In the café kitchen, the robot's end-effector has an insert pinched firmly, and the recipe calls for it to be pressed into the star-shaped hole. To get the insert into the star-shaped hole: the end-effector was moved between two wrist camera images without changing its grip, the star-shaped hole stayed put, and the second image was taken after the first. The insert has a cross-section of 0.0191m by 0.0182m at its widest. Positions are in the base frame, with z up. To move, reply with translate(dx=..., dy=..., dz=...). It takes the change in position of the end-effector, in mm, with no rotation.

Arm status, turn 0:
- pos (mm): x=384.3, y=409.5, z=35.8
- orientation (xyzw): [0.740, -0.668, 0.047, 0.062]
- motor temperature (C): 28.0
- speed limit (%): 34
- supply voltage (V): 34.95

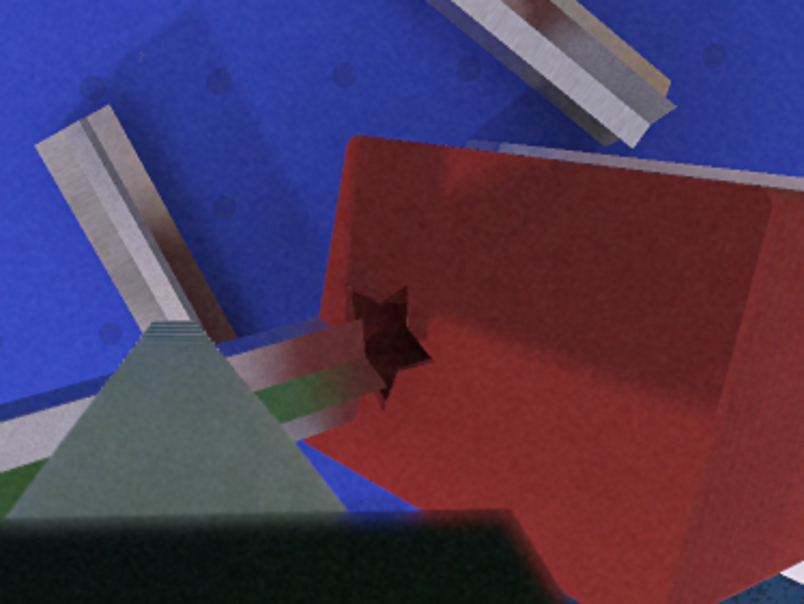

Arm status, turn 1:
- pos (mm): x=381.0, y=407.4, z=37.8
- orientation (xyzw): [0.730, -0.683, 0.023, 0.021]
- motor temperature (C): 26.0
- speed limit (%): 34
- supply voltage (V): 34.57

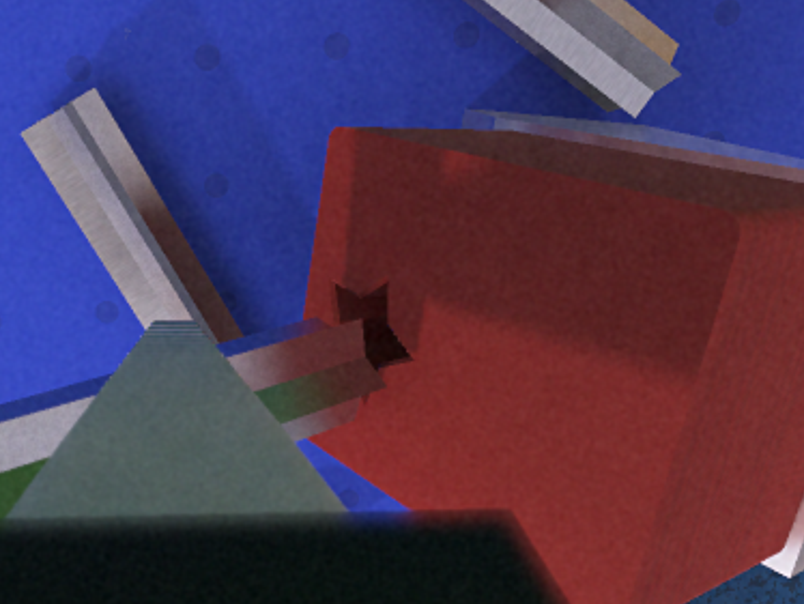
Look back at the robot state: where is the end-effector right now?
x=381.0, y=407.4, z=37.8
